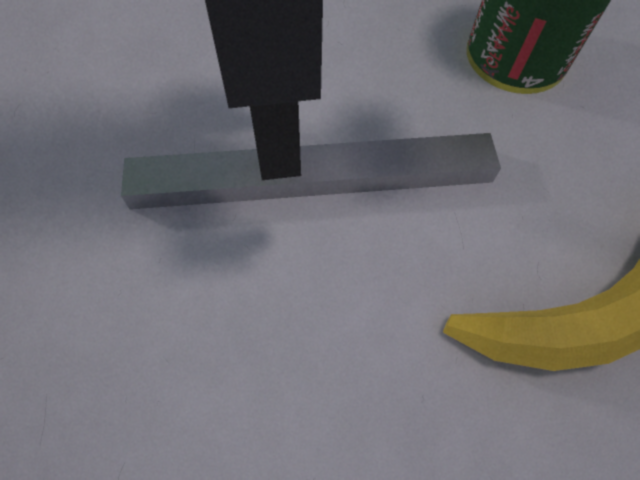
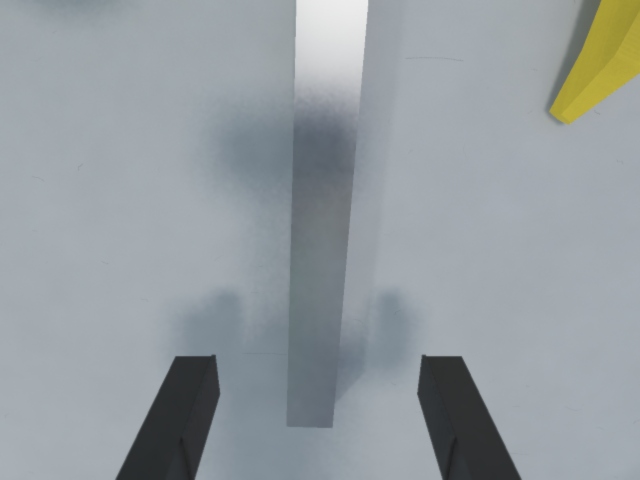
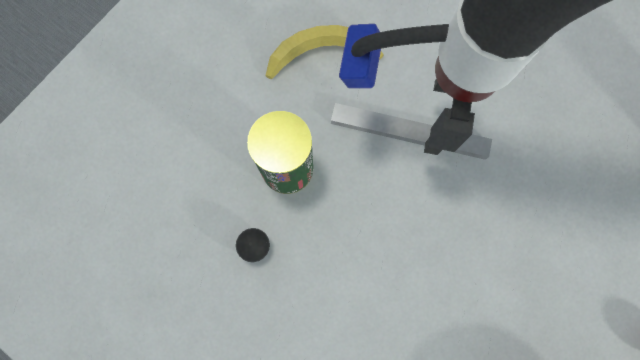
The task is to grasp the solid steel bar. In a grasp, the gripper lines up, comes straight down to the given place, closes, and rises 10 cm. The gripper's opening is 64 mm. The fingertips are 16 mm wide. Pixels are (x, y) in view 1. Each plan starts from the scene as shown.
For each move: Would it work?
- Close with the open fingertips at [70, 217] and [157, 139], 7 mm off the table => No.
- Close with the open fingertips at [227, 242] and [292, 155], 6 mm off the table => No.
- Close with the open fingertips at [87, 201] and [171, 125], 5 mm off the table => No.
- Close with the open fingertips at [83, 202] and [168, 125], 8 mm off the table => No.
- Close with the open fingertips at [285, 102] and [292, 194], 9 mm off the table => Yes.
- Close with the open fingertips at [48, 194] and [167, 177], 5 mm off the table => No.
